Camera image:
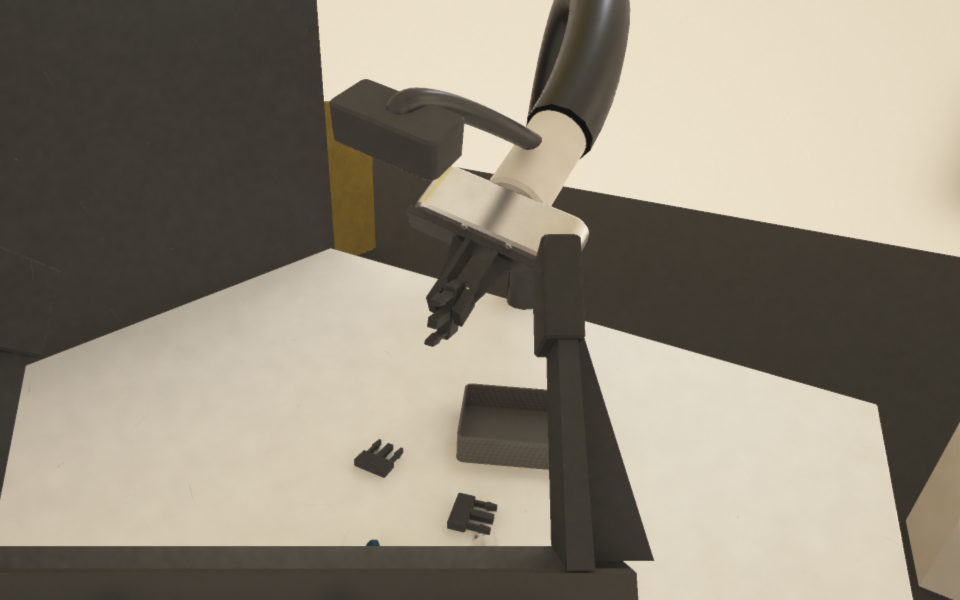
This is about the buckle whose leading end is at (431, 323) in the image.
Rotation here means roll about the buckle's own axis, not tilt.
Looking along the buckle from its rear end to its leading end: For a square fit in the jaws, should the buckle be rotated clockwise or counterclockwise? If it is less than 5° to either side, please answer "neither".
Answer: Counterclockwise
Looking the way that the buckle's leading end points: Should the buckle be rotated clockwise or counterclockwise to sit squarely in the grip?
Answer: Counterclockwise
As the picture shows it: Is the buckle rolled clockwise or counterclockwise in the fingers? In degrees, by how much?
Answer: 9° counterclockwise
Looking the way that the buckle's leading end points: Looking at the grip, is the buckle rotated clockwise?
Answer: Yes
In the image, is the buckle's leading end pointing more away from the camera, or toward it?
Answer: Toward
